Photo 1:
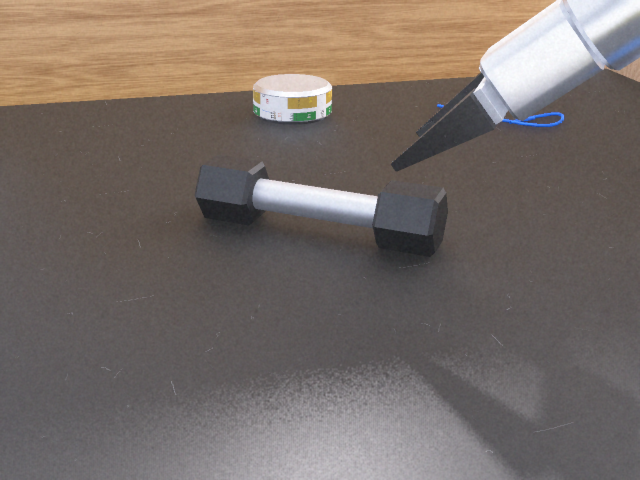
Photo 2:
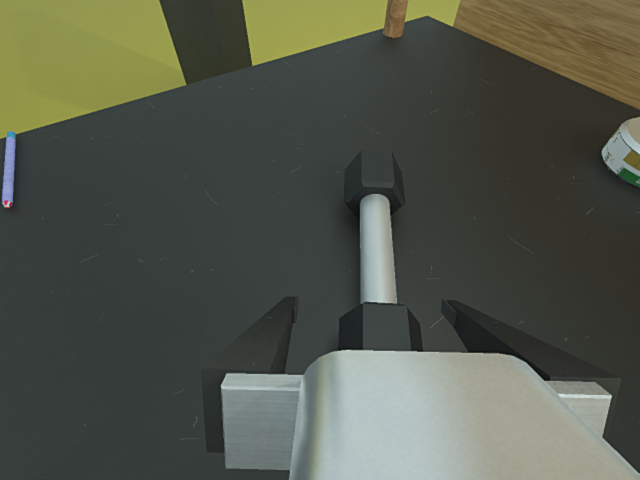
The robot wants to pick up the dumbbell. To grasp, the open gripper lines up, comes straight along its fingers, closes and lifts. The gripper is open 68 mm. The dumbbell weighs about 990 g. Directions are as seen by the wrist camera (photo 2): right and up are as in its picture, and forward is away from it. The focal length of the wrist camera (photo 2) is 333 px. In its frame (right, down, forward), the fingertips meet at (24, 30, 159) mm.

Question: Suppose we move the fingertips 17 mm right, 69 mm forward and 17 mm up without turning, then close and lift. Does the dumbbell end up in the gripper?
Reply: No
